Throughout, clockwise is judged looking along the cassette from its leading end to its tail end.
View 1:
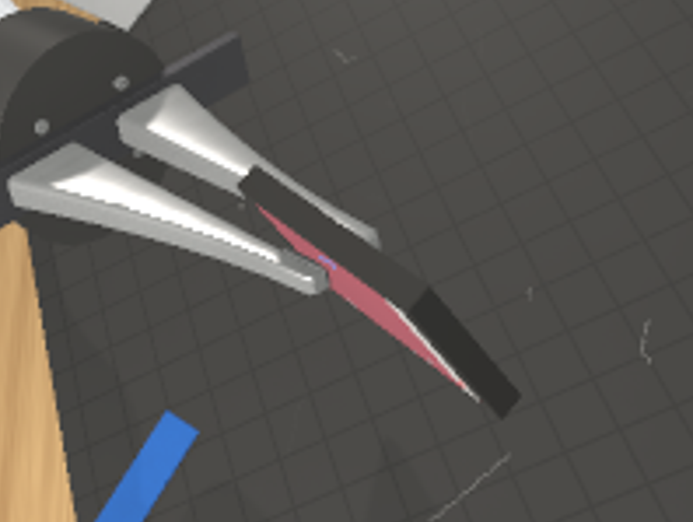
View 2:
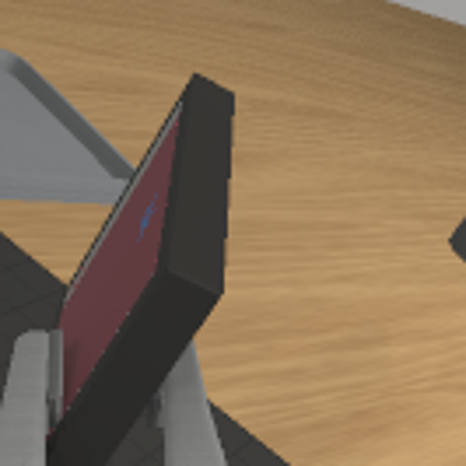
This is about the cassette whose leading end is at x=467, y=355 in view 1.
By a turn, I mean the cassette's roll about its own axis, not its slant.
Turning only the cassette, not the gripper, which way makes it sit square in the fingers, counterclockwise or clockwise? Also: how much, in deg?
27° clockwise
